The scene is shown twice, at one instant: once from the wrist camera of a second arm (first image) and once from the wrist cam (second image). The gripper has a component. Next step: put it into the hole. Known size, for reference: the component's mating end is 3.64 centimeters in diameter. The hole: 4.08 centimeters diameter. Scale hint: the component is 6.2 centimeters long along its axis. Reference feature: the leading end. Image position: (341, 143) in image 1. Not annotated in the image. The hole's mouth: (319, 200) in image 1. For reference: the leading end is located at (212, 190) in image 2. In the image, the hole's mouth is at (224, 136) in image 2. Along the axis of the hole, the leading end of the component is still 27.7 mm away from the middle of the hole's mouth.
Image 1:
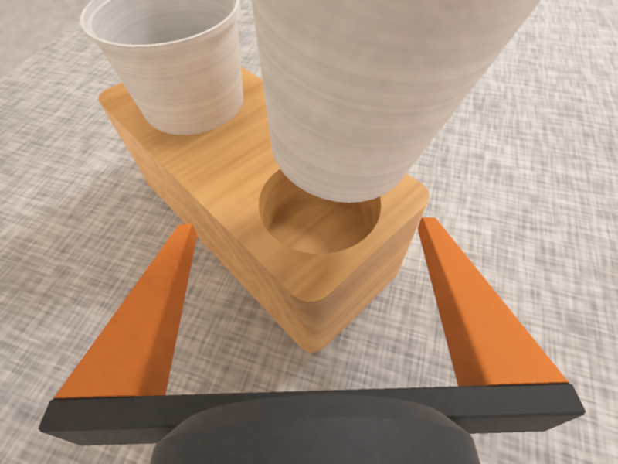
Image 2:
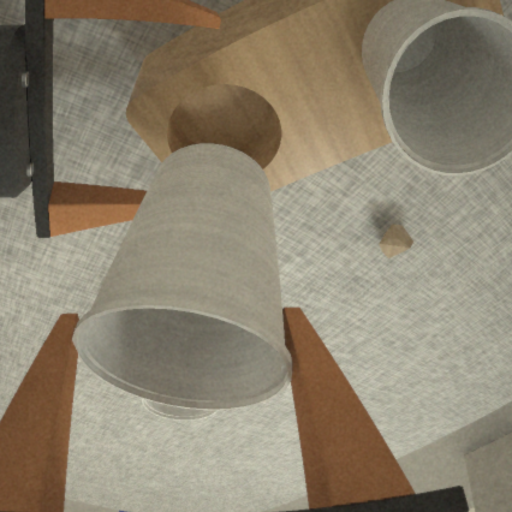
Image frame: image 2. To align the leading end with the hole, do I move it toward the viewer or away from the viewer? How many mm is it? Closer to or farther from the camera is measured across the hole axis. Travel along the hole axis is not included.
toward, 4.3 mm

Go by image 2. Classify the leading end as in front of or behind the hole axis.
behind

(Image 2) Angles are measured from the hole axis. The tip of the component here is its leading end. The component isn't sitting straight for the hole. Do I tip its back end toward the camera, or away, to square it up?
Toward

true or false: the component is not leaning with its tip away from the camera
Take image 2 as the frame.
true
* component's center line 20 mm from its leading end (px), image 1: (358, 77)
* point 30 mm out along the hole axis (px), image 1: (320, 128)
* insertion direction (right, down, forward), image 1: [0.02, 0.56, 0.83]
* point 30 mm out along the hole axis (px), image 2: (227, 183)
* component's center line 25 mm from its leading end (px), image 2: (201, 249)
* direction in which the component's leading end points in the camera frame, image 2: [0.16, -0.84, 0.51]
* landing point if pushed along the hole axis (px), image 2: (211, 146)
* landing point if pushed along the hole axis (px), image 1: (336, 209)
